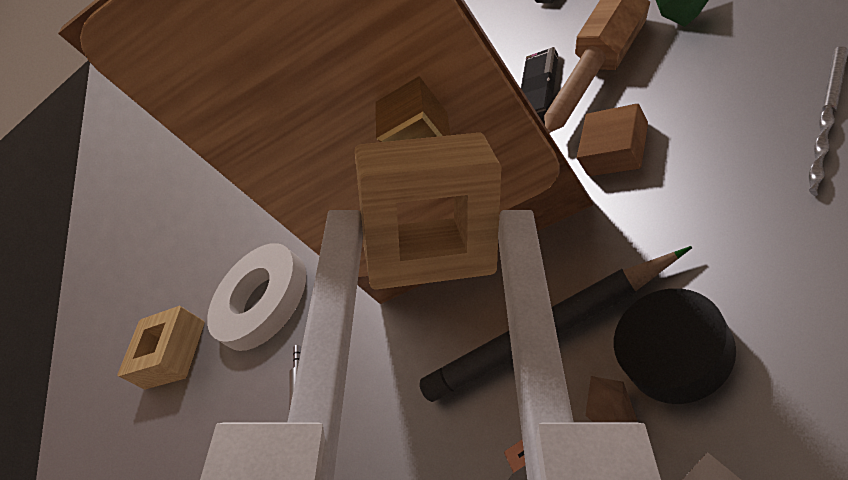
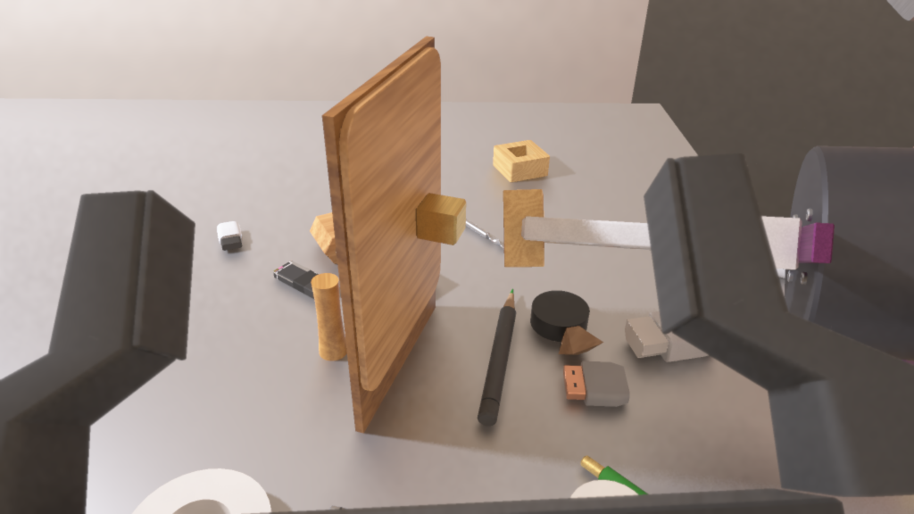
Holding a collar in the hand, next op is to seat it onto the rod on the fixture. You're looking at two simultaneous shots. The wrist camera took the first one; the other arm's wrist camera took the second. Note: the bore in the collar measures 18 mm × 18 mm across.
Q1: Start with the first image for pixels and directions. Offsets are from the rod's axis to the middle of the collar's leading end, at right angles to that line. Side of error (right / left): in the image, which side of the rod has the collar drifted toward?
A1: Right

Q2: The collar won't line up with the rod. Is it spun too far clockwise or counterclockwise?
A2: It's spun 33° too far clockwise.

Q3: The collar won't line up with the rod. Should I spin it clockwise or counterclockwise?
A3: Spin it 33° counterclockwise.

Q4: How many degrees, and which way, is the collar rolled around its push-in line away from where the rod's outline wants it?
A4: 33° clockwise.

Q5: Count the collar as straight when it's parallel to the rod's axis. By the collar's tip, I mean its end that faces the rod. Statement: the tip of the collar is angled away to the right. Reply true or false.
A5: false

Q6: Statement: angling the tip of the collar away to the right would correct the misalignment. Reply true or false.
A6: true

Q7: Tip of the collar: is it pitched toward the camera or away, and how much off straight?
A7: Away, 11°

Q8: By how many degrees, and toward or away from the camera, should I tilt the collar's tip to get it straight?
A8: 11 degrees, toward the camera.

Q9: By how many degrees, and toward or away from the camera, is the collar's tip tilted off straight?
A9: 11 degrees, away from the camera.
